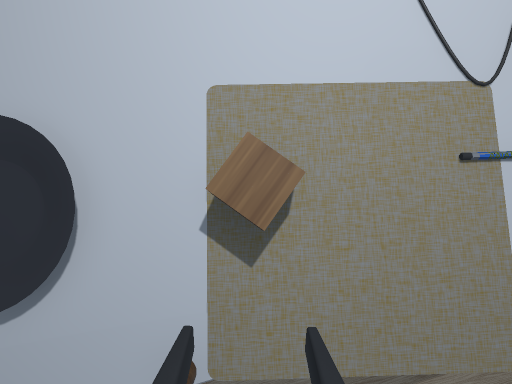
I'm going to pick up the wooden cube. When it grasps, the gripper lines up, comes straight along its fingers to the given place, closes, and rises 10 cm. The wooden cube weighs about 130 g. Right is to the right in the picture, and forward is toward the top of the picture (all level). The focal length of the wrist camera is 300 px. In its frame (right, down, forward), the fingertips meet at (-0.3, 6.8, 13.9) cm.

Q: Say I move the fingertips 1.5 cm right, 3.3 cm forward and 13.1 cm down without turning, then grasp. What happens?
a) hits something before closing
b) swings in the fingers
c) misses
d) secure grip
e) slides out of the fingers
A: c
